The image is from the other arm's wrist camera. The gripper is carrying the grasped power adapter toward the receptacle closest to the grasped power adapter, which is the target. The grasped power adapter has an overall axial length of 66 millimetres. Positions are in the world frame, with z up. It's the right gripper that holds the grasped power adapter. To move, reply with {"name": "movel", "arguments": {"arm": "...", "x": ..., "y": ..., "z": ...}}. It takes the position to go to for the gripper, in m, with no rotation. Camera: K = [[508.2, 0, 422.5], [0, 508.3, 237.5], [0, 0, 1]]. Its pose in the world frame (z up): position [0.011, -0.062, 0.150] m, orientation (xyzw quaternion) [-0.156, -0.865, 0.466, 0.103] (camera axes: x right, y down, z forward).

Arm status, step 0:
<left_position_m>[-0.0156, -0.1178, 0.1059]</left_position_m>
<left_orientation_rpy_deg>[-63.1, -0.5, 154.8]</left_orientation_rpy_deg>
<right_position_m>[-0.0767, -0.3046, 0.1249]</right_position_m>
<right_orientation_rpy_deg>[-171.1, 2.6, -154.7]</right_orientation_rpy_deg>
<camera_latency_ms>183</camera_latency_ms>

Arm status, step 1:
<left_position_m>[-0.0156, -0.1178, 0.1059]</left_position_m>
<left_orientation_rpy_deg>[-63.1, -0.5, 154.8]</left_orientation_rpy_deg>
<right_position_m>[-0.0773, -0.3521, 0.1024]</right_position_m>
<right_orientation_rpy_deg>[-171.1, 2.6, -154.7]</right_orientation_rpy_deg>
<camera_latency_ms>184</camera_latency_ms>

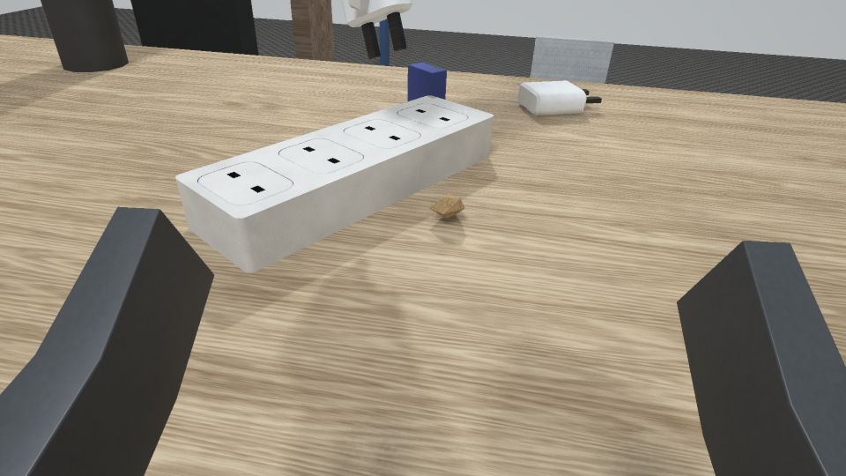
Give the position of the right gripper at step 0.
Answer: [-0.0767, -0.3046, 0.1249]
